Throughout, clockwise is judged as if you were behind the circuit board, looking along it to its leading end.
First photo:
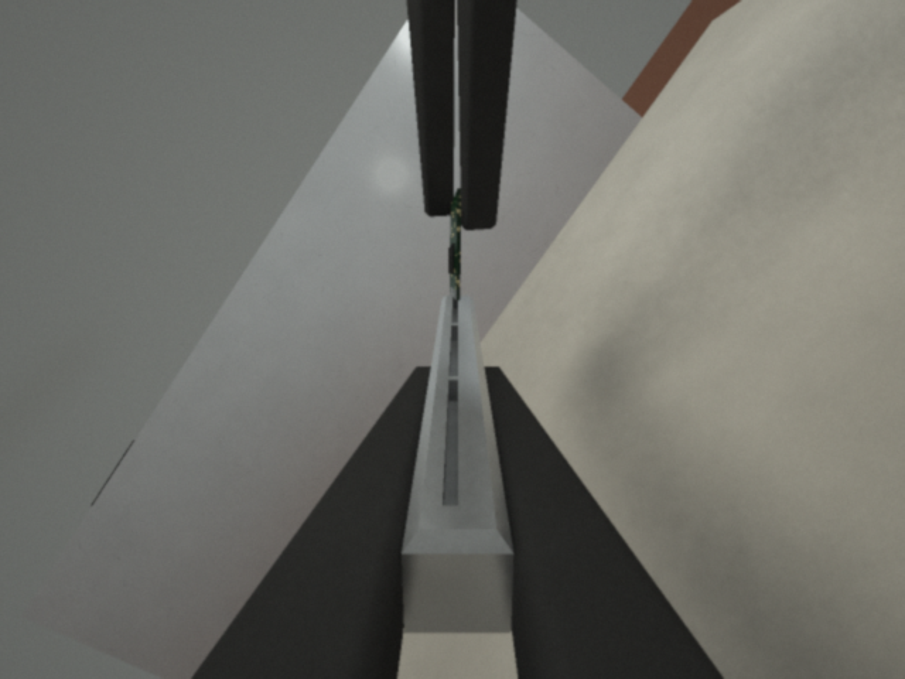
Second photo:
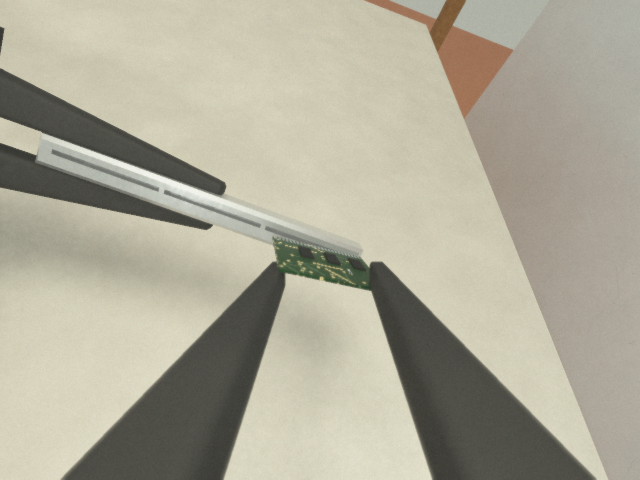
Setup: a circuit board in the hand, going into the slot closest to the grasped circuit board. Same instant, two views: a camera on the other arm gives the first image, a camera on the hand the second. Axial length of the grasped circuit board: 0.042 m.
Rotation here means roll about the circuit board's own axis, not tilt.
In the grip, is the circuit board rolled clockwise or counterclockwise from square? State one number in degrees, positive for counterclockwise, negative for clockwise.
-19
